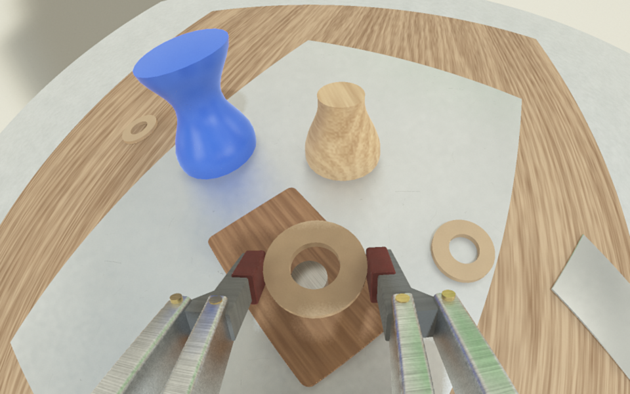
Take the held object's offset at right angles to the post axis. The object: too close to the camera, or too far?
Too close
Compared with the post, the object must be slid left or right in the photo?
Left
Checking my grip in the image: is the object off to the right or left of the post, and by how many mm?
Right, 4 mm
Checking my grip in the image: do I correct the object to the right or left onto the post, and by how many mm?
Left, 4 mm
